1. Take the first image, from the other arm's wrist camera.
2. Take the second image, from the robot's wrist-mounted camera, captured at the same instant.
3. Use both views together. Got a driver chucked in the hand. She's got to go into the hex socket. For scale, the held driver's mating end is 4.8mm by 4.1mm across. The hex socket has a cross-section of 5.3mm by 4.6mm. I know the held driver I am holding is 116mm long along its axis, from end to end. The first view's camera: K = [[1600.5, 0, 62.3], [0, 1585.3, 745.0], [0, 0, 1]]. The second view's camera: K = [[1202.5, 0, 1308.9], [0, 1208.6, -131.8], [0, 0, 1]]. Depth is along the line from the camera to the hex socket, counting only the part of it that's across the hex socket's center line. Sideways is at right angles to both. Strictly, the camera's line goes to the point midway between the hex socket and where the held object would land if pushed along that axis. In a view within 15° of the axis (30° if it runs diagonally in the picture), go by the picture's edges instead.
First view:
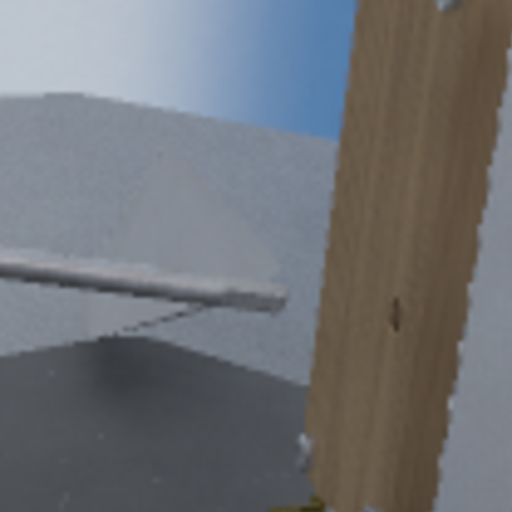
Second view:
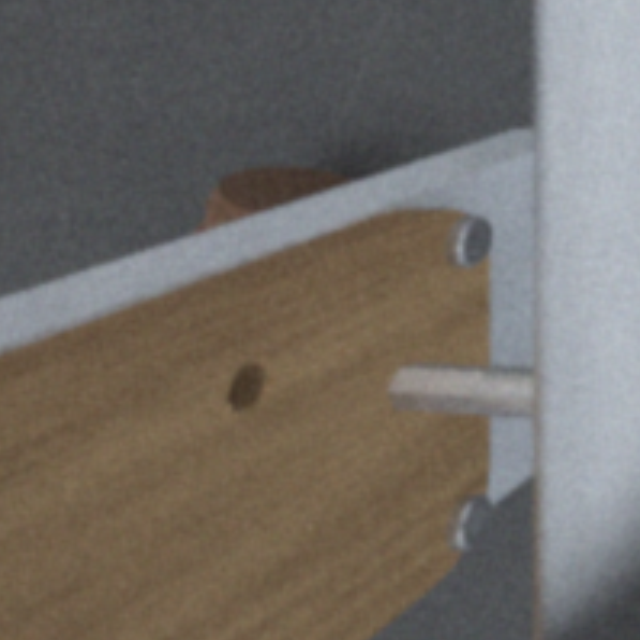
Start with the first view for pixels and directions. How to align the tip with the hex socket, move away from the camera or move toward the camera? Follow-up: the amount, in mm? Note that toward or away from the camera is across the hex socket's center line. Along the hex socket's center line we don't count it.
Away, 1.9 mm
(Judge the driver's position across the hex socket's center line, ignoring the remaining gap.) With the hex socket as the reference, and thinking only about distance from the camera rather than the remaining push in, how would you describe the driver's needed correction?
Further from the camera
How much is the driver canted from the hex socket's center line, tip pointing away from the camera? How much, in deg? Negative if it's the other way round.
1
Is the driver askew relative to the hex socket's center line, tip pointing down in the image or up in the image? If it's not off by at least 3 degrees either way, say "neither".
Down
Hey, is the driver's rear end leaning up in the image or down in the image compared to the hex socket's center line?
Up
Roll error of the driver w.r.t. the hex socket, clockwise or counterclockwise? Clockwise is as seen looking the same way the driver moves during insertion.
Clockwise
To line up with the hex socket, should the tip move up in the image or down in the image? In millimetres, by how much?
Down, 2.5 mm
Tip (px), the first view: [282, 299]
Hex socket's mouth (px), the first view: [394, 317]
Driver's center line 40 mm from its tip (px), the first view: [25, 265]
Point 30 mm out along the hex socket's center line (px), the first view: [207, 315]
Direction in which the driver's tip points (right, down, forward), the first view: [0.98, 0.07, 0.21]
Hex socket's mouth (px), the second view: [251, 386]
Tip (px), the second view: [404, 385]
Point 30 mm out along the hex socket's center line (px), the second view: [527, 386]
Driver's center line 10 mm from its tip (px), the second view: [490, 390]
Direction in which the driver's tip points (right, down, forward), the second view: [-0.99, 0.00, 0.11]
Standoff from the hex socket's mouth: 18.8 mm
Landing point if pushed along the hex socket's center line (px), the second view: [228, 385]
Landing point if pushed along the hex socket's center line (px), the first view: [400, 301]
